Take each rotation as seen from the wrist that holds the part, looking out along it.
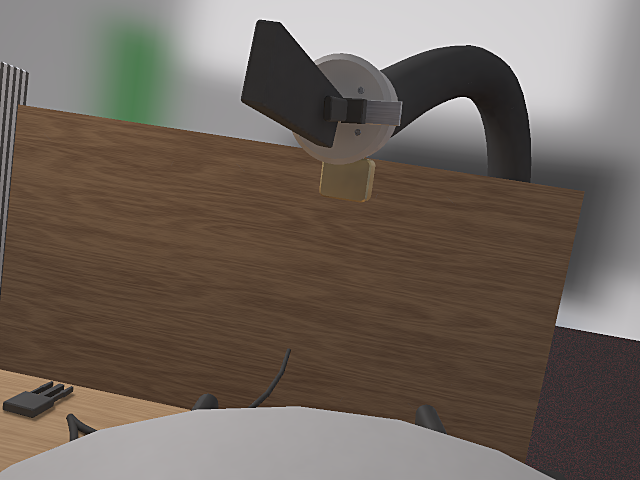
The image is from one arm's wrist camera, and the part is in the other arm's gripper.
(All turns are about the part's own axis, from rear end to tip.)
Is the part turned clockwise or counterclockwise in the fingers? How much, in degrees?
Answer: counterclockwise, 7 degrees
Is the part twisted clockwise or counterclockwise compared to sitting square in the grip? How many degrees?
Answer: counterclockwise, 7 degrees
